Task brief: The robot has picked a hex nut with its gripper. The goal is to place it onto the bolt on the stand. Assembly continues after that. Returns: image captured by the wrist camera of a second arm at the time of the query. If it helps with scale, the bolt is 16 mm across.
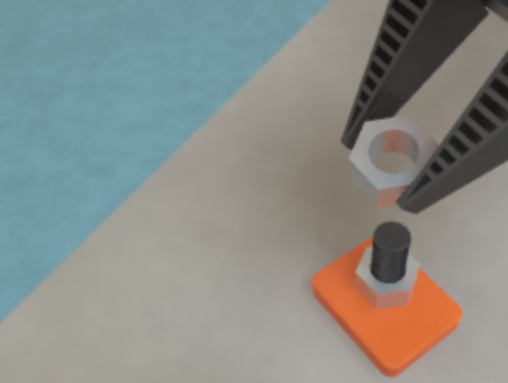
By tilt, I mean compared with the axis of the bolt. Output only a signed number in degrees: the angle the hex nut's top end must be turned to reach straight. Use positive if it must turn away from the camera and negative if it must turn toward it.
15
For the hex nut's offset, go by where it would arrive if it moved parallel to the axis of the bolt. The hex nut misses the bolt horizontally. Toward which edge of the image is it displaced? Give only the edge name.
left
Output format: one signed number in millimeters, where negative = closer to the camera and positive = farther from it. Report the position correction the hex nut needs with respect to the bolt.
1.6
